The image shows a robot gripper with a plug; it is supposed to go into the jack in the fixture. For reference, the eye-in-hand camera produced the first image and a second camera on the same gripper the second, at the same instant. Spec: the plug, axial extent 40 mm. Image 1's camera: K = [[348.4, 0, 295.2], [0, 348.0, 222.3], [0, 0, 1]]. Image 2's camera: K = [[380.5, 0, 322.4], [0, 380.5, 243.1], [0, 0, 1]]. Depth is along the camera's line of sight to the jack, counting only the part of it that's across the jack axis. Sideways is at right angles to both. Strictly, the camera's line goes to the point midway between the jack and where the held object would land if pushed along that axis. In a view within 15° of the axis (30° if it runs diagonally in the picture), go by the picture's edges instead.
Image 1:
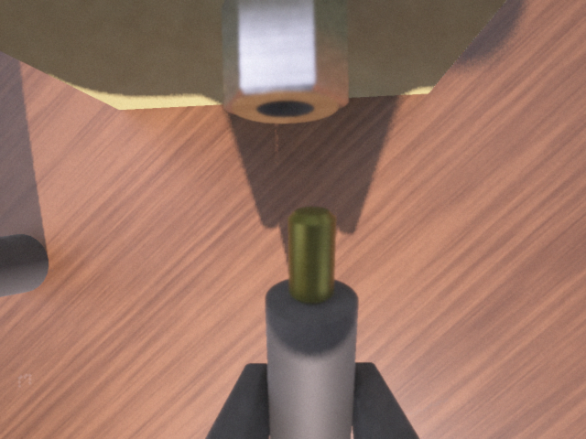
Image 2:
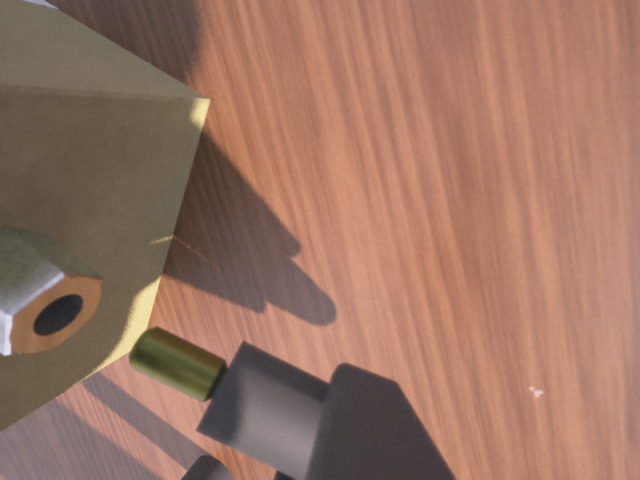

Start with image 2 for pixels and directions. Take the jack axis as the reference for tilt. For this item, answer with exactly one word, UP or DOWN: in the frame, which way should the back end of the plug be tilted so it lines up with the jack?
DOWN

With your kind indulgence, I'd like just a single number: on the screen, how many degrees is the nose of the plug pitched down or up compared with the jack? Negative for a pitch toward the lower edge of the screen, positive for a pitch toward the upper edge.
-12°

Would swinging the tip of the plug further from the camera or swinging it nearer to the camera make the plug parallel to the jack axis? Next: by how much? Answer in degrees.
further, 11°

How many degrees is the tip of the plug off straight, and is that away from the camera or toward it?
11°, toward the camera

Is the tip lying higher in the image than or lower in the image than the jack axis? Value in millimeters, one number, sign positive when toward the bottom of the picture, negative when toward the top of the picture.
-3.1

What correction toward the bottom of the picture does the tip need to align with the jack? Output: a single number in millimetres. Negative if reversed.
3.1
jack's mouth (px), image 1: [285, 109]
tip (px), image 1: [312, 210]
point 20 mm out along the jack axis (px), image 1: [289, 294]
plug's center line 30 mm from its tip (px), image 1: [310, 417]
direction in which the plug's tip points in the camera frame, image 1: [-0.01, -0.95, -0.31]
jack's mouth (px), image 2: [59, 314]
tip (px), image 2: [138, 343]
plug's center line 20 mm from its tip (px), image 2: [285, 415]
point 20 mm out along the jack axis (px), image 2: [176, 413]
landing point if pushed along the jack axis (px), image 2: [76, 293]
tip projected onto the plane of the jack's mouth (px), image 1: [310, 113]

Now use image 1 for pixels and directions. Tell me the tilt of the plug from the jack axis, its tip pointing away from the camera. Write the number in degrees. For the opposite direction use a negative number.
-16

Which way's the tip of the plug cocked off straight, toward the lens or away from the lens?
Toward

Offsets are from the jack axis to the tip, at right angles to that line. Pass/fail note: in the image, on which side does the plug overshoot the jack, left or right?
Right

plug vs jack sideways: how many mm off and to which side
2.7 mm, right

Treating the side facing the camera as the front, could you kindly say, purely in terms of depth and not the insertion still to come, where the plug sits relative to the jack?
Behind it
